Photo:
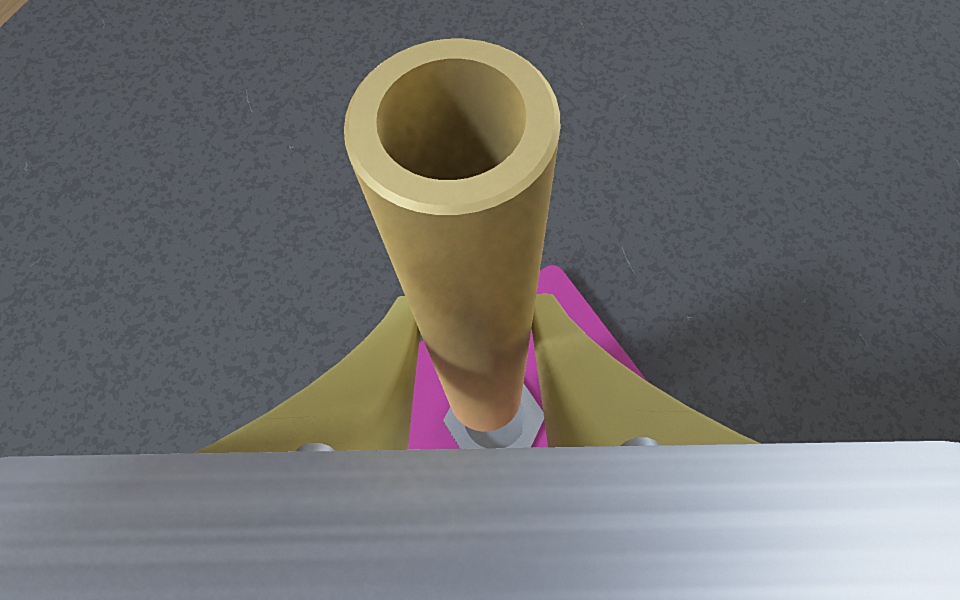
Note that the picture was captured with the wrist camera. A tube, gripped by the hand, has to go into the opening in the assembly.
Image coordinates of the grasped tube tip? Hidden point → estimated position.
[485, 394]

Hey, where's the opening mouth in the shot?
[494, 417]

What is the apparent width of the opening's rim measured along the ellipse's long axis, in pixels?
62

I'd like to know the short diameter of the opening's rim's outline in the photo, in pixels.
61

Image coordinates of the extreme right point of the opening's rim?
[525, 418]

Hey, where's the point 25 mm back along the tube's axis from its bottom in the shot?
[482, 376]

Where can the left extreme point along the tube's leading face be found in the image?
[449, 395]

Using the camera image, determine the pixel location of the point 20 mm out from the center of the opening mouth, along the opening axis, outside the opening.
[497, 408]

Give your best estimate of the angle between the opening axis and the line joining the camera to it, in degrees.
11

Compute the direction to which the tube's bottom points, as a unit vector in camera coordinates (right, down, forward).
[0.04, 0.37, 0.93]

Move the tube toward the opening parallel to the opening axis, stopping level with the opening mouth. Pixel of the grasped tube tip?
[480, 418]

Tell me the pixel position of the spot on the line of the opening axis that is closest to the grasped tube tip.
[501, 394]

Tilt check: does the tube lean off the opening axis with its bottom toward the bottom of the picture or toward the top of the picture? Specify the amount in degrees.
0°

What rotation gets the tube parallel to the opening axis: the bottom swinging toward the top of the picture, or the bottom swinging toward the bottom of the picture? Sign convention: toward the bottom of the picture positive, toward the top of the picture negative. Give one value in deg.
0

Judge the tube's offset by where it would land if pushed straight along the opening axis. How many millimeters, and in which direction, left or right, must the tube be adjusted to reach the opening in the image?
6 mm, right

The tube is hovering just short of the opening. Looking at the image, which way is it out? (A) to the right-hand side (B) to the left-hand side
B

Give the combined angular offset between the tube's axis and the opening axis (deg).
4
